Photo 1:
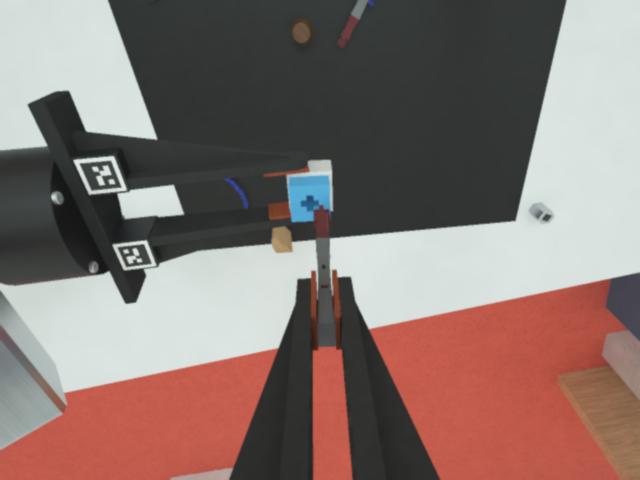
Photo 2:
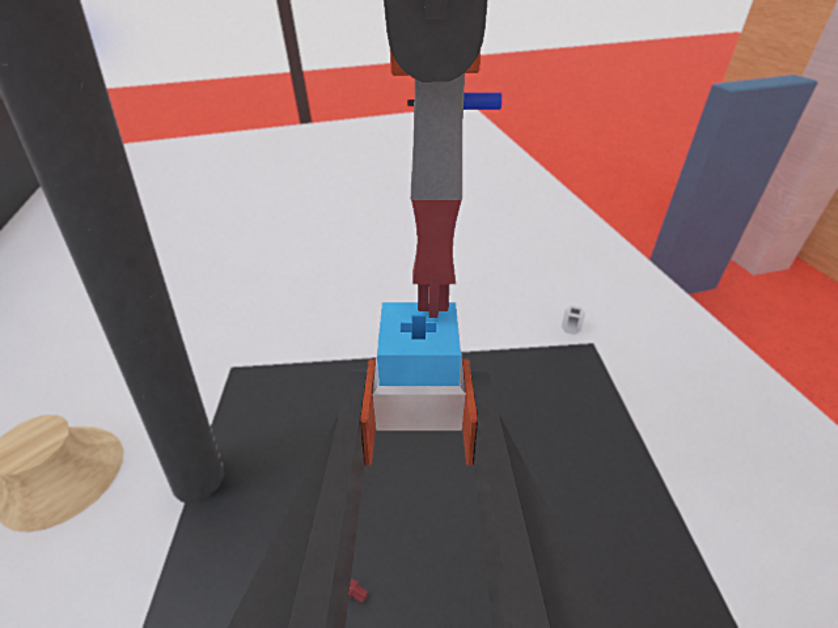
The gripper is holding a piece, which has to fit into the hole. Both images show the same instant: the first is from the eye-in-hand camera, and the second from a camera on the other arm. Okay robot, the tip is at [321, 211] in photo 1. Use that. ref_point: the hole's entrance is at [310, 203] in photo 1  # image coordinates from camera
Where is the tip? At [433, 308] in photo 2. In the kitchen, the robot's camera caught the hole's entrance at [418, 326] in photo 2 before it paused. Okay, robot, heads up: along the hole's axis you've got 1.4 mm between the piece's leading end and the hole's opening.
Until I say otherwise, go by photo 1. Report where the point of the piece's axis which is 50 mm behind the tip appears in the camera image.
[324, 285]
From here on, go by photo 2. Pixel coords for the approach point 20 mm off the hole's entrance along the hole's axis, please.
[418, 253]
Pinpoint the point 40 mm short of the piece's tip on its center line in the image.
[437, 137]
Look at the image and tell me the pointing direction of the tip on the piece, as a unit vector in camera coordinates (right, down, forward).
[0.00, 0.76, 0.65]
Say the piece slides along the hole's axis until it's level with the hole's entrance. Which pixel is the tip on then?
[433, 312]
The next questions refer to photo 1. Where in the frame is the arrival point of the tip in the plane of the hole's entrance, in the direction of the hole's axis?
[321, 209]
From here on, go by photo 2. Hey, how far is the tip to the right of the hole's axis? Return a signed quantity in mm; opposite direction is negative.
3
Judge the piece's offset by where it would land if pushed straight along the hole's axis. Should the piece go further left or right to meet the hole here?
left
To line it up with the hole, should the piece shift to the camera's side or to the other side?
the camera's side
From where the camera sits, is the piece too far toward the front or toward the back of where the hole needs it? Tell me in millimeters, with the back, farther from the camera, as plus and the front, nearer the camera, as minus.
+5 mm
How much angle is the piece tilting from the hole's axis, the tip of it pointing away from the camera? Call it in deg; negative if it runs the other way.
0
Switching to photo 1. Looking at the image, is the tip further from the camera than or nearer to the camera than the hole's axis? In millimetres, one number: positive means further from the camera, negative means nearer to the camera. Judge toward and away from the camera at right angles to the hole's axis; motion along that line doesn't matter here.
3
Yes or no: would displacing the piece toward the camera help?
Yes
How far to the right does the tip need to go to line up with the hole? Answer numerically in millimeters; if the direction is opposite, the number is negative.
-5
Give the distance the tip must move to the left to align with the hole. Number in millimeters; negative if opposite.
5
